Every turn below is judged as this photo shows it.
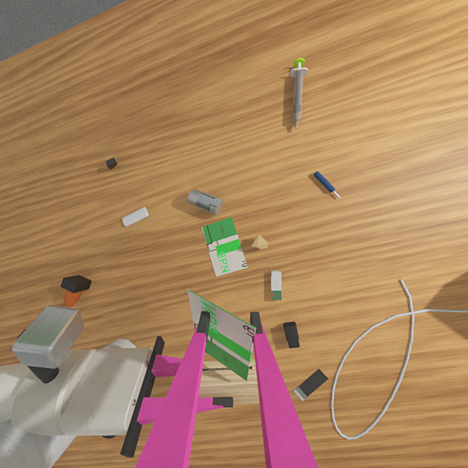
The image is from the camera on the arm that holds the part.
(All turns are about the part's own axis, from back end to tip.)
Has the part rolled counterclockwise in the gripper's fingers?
No

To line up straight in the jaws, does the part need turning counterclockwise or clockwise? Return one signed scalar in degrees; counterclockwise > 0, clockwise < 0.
31
